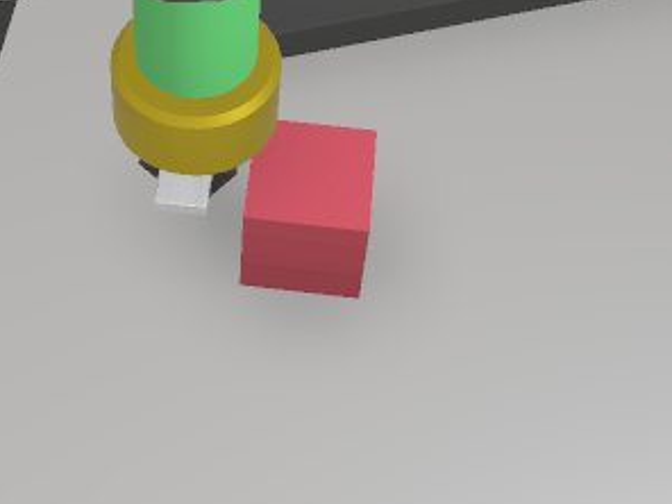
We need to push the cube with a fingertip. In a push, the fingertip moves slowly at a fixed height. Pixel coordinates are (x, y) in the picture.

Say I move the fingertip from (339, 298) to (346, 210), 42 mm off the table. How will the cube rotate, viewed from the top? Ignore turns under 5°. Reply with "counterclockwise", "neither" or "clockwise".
counterclockwise
